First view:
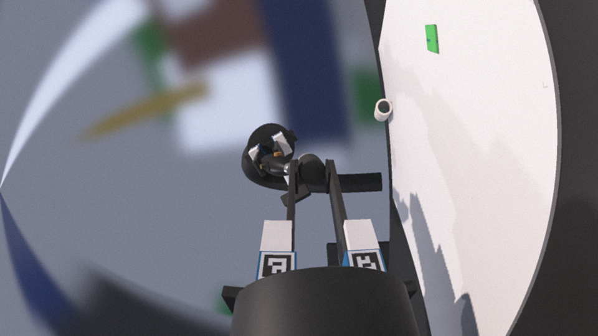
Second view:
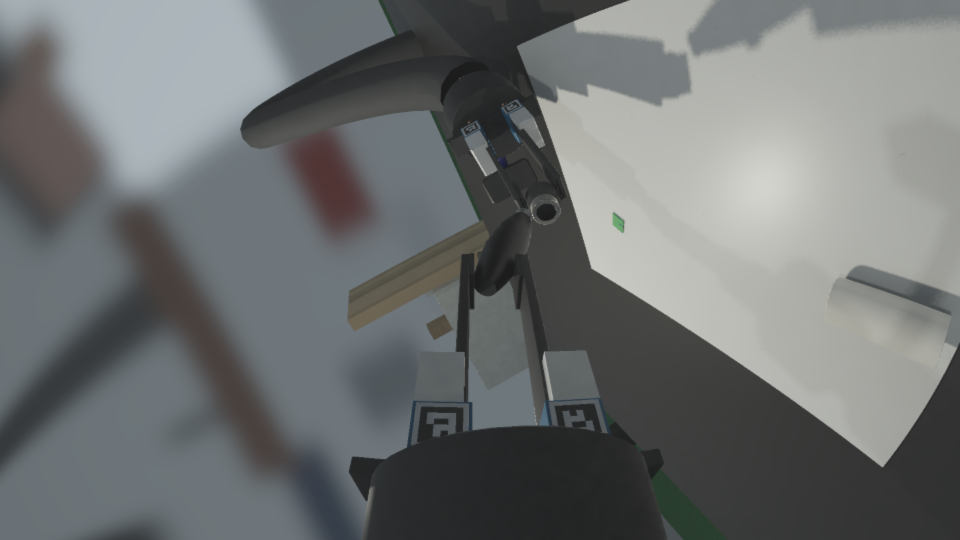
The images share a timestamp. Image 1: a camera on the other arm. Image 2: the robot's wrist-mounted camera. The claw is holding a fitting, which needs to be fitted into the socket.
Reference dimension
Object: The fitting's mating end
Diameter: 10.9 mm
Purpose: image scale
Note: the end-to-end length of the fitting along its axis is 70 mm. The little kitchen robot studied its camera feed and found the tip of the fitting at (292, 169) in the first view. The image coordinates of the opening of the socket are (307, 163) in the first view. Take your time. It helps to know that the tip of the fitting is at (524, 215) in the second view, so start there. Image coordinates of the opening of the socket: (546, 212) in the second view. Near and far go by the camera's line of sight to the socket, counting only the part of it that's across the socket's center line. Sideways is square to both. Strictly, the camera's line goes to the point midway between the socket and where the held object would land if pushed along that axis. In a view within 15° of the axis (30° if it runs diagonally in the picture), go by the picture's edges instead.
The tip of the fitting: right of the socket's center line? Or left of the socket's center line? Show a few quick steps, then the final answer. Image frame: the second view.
Leading end at (524, 215), socket at (546, 212)
Gap along the axis ≈ 3.4 mm
Pushed straight in, it lands at (523, 212)
Its miss has a component of 21.9 px left
Scale that way ≈ 1.59 px/mm
Offset = 21.9 / 1.59 = 13.8 mm
Answer: left
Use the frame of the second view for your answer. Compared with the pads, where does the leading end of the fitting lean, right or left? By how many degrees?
right, 21°
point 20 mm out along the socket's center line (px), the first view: (303, 156)
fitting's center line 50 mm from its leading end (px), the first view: (271, 163)
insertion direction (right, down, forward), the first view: [0.16, 0.31, -0.94]
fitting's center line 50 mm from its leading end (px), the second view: (498, 262)
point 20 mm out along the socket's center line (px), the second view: (551, 229)
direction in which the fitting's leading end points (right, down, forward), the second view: [0.36, -0.59, 0.72]
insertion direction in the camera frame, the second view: [-0.01, -0.63, 0.77]
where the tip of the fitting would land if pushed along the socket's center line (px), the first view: (292, 170)
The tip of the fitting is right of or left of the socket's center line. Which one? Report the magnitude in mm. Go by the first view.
left, 14.3 mm
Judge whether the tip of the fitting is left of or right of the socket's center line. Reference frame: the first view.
left
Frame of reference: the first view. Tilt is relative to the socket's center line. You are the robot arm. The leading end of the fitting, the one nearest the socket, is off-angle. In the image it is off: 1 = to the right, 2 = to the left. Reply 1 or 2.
1
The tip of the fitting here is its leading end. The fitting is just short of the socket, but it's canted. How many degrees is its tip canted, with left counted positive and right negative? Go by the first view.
-22°
